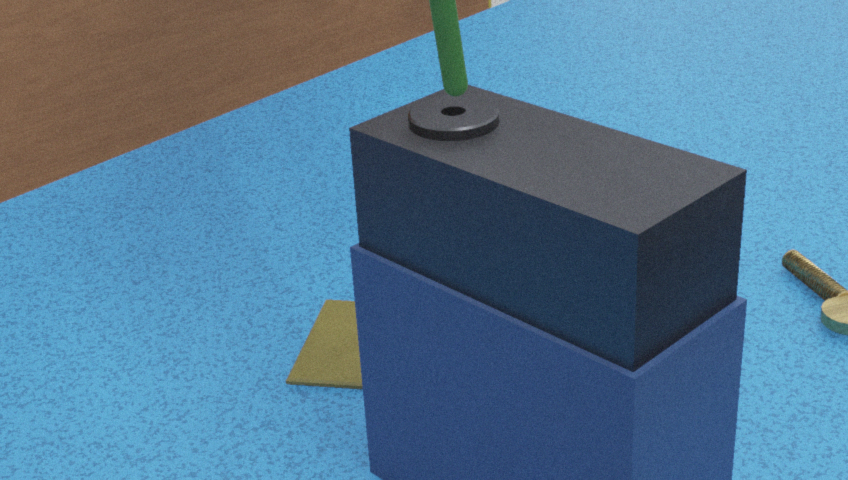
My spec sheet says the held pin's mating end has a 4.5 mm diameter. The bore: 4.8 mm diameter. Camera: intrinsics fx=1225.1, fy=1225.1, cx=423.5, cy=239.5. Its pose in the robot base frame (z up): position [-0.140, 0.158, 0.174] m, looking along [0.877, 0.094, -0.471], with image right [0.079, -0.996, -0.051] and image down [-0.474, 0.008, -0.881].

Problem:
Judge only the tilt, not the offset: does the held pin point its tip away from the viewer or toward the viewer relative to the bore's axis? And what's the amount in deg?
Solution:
1.8 degrees away
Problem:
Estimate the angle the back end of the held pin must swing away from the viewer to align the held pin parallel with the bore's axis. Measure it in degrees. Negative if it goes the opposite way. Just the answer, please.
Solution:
1.8
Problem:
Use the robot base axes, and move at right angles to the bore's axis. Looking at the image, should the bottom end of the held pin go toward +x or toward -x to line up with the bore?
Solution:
+x
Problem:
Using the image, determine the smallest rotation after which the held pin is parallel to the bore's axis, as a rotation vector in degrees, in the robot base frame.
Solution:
[6, 2, 0]
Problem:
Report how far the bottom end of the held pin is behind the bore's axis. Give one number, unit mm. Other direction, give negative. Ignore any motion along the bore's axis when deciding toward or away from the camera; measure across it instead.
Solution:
-14.3
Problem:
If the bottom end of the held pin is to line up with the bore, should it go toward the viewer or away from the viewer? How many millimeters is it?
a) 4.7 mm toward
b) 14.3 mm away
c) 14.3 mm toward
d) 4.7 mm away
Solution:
b
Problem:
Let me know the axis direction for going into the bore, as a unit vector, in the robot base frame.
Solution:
[0.00, 0.00, -1.00]
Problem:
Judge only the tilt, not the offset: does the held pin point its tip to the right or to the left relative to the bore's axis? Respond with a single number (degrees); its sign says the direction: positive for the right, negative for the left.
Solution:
6.2
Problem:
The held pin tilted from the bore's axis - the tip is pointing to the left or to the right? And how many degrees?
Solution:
6.2 degrees right
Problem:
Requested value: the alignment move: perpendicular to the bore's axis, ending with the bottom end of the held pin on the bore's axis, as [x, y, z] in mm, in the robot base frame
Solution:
[14.2, 1.9, 0.0]
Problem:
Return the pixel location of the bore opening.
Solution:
(453, 111)
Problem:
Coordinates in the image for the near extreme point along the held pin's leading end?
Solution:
(457, 97)
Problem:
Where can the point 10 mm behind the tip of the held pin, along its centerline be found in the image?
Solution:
(448, 42)
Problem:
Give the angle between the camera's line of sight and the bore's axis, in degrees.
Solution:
67.8
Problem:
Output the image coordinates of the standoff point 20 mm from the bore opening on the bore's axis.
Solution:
(448, 9)
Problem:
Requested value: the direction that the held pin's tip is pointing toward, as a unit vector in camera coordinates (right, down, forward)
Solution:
[0.16, 0.86, 0.49]
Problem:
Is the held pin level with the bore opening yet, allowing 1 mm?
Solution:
no
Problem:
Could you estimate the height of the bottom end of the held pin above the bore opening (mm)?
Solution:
8.8
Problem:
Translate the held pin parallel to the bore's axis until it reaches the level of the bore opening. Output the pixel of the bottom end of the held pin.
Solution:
(459, 141)
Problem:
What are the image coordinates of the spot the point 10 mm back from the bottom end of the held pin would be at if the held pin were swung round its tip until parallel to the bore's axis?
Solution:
(455, 40)
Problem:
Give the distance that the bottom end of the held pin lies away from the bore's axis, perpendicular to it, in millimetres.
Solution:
14.3
